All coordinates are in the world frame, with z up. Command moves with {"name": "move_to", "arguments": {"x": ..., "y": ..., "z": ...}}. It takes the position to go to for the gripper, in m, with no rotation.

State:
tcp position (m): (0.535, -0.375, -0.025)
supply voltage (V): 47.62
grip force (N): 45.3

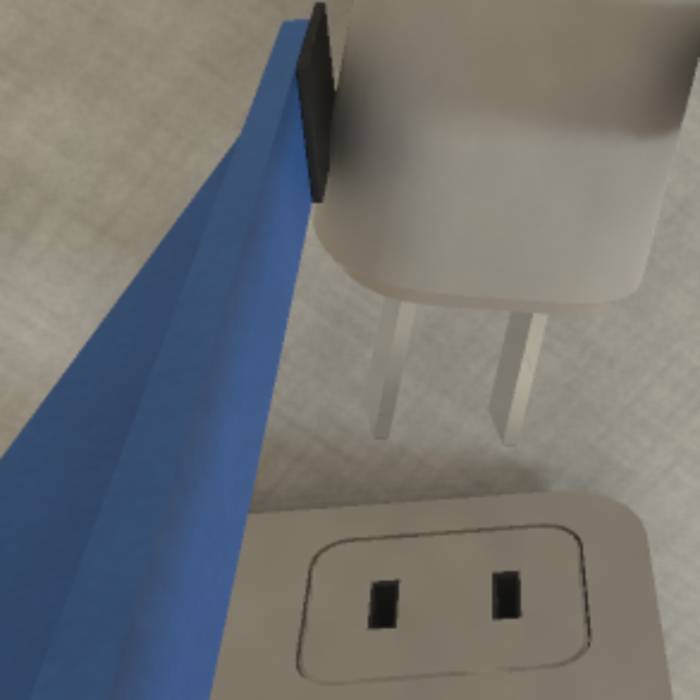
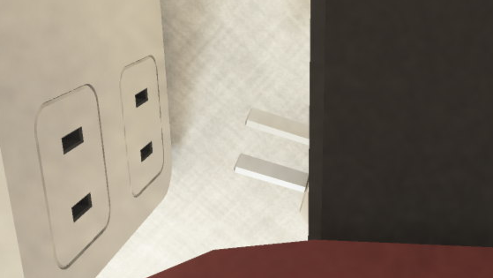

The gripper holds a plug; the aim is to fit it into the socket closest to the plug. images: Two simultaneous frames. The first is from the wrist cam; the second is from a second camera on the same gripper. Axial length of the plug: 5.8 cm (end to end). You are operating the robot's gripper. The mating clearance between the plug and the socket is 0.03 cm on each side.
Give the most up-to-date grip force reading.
45.3 N
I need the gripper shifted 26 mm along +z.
{"name": "move_to", "arguments": {"x": 0.535, "y": -0.375, "z": 0.001}}
